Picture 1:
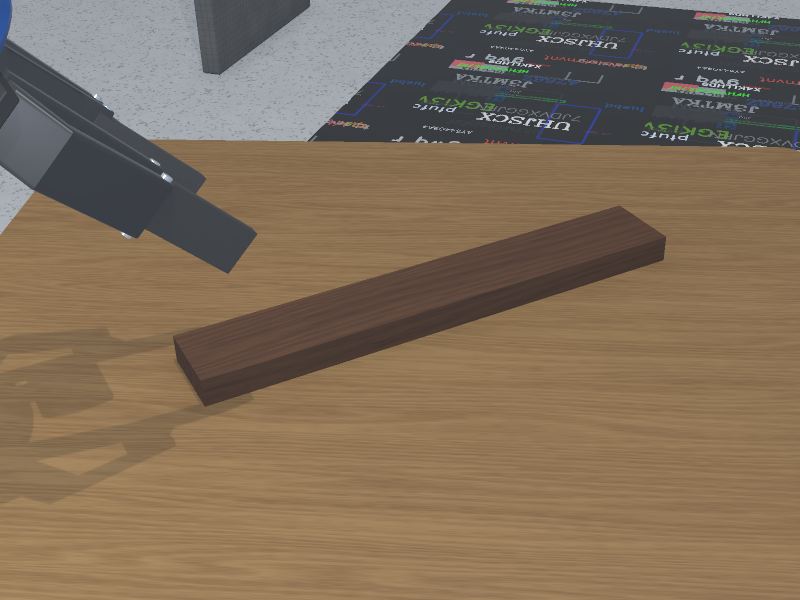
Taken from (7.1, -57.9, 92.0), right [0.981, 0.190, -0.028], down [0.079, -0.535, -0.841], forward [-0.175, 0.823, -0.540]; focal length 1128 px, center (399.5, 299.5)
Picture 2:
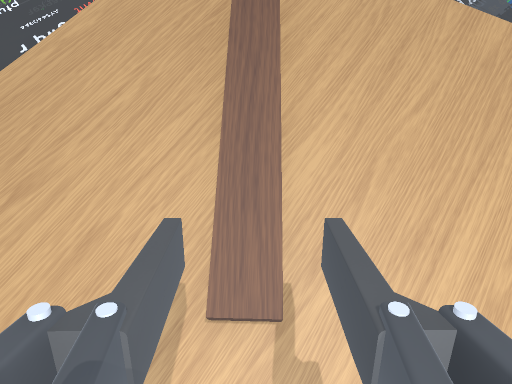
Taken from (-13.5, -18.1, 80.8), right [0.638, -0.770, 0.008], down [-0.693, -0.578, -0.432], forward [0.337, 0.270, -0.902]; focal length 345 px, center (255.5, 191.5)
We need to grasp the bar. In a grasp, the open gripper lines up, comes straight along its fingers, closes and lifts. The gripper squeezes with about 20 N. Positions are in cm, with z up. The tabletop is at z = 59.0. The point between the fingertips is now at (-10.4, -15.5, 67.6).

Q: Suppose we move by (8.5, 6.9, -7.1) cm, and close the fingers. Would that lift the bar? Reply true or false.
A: true

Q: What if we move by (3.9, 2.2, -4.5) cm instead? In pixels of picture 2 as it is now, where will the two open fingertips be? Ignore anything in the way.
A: (218, 192) and (315, 192)

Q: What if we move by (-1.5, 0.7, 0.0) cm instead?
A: (143, 259) and (286, 259)

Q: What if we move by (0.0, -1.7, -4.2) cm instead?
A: (223, 290) and (335, 290)

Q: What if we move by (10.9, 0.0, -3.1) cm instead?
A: (325, 120) and (419, 120)
